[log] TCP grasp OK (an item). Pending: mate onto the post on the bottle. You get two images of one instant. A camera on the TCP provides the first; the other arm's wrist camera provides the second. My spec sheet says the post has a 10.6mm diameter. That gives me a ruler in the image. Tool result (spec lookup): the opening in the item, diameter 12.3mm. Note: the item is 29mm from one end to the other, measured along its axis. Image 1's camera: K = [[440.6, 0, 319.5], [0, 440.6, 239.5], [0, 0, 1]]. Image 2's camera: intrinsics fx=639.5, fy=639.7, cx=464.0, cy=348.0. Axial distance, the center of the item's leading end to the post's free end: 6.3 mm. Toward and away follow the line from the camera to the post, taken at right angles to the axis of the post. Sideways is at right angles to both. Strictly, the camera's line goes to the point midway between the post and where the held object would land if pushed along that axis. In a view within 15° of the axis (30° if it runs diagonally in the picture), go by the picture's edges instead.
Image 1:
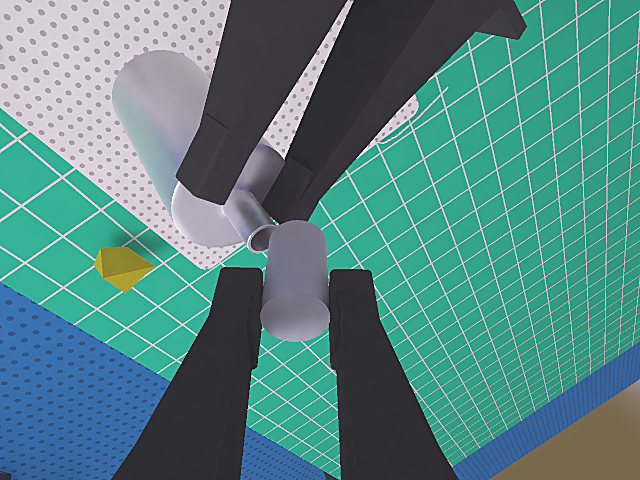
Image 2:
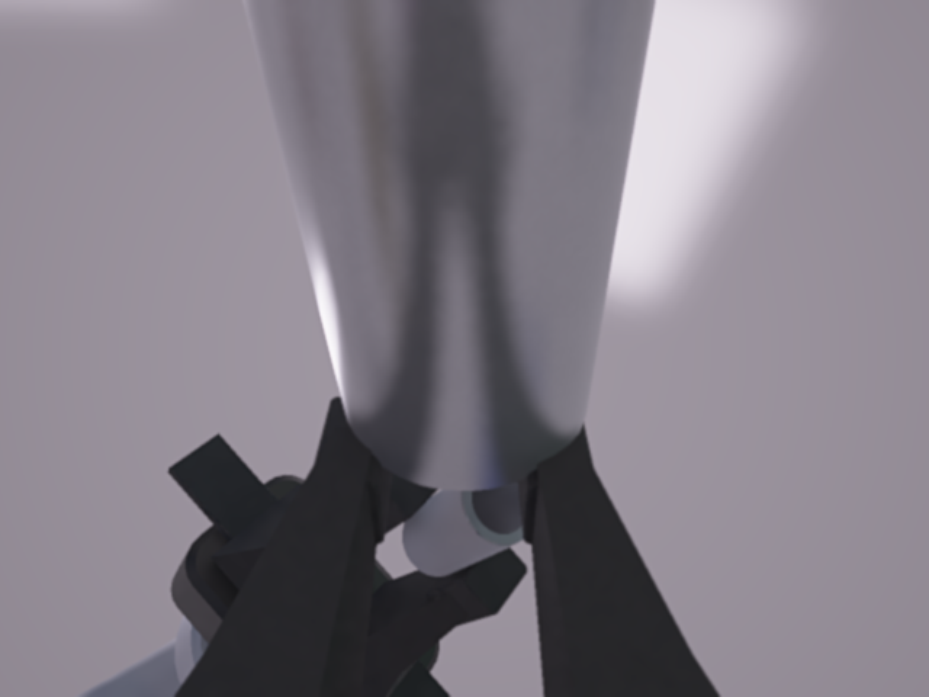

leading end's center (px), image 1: (297, 243)
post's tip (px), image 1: (264, 239)
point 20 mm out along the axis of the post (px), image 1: (297, 286)
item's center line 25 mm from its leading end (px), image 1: (295, 305)
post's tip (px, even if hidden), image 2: (469, 461)
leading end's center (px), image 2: (499, 502)
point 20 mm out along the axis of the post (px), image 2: (471, 516)
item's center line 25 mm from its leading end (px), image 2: (443, 533)
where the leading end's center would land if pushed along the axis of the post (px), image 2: (500, 483)
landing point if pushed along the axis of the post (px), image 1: (287, 230)
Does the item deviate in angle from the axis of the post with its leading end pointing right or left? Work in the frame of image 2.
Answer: right
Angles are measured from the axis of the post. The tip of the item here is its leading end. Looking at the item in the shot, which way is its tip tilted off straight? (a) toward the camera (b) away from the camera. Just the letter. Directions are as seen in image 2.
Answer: a
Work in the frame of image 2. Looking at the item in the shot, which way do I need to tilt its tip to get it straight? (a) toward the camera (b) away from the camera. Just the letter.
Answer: b
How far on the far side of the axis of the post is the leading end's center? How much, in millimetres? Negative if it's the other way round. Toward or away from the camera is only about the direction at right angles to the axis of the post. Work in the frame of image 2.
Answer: -5.0
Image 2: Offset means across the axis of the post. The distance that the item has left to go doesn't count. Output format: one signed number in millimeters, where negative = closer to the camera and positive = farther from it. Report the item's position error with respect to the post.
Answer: -5.0
